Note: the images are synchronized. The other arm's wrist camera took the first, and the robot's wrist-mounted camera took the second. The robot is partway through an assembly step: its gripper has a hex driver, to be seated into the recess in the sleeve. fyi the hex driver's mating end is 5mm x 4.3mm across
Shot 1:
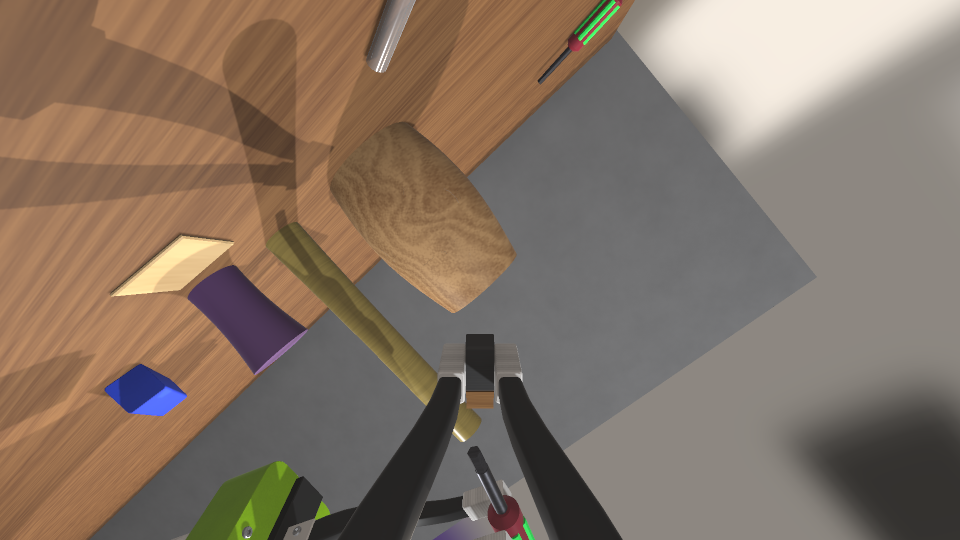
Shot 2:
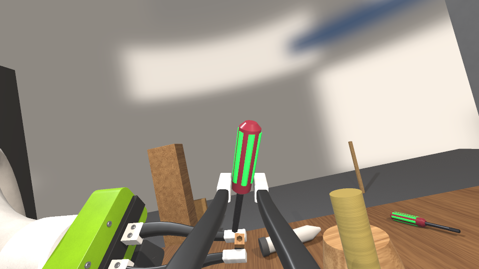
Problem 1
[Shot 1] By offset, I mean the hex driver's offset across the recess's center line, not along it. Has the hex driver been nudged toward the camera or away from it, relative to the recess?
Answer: Toward it
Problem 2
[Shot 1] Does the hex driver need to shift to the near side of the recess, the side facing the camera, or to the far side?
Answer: far
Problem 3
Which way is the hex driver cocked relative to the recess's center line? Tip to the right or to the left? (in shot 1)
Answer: left
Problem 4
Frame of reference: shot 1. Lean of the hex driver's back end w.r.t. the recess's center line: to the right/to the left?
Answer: right
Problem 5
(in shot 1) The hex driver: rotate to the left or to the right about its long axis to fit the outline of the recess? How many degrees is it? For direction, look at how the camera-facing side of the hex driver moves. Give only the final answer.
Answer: 0°
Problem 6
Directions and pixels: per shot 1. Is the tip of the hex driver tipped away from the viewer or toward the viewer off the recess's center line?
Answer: toward
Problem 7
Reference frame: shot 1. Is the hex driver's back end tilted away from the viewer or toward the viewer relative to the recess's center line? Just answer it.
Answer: away
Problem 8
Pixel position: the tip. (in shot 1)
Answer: (473, 451)
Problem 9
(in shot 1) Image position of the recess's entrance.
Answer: (479, 399)
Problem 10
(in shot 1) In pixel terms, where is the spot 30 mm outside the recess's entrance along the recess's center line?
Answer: (479, 461)
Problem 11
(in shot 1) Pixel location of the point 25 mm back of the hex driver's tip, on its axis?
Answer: (492, 490)
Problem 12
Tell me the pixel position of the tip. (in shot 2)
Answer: (234, 230)
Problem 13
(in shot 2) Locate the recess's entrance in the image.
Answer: (239, 238)
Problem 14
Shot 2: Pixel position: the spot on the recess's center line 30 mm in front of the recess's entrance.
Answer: (240, 221)
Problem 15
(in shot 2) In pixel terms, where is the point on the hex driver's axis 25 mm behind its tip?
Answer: (238, 205)
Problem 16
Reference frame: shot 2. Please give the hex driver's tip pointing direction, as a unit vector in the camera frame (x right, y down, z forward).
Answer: [-0.12, 0.91, 0.40]
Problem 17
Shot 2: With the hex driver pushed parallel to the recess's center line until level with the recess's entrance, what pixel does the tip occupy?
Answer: (234, 241)
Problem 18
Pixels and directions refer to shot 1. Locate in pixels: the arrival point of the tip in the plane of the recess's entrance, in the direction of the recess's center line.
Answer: (473, 408)
